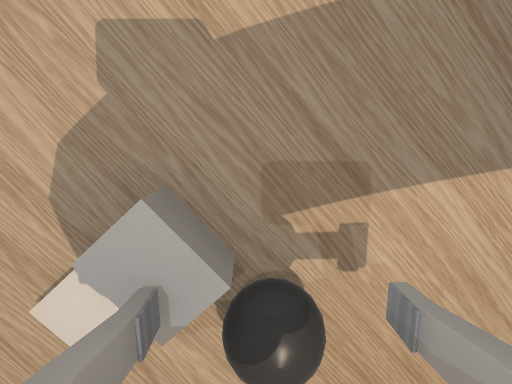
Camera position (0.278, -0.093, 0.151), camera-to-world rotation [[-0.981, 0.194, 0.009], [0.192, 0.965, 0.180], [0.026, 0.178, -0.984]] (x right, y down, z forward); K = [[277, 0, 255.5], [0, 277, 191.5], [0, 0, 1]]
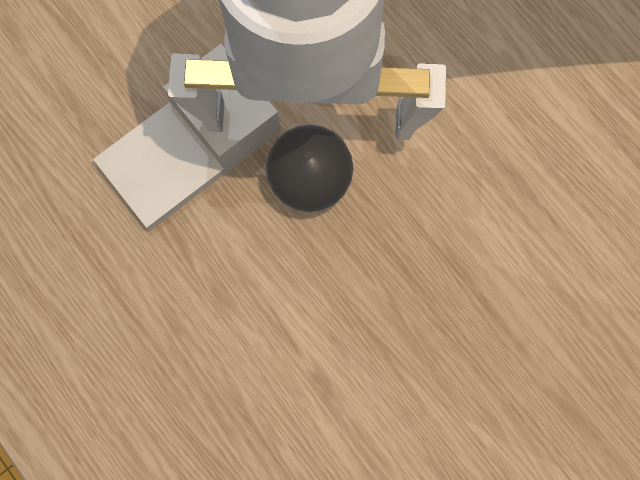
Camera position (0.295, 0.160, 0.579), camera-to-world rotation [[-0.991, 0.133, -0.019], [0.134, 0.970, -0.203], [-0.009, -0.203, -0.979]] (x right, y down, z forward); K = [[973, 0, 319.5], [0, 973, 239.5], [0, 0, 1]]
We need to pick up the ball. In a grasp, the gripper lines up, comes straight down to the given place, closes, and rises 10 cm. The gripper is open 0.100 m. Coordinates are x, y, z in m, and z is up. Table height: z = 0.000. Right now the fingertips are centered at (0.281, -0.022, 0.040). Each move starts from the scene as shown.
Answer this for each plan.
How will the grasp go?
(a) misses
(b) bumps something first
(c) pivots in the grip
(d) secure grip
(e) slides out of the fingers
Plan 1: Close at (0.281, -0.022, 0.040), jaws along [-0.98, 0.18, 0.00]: e
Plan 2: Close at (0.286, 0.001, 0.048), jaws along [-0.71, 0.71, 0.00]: e
